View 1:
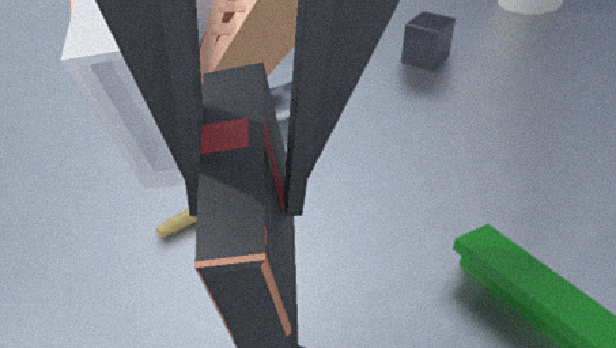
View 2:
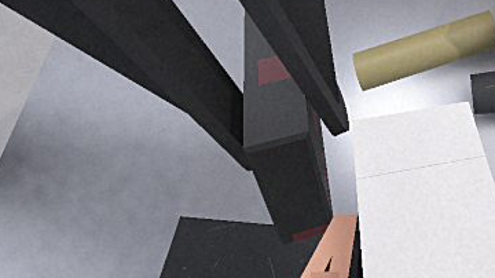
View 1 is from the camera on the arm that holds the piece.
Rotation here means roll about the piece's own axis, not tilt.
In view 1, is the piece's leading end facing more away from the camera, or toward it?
Away

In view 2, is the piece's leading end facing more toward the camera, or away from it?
Toward

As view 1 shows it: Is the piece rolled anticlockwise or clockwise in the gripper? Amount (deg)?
12.4° anticlockwise

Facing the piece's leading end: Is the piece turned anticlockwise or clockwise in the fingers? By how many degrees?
12.4° clockwise
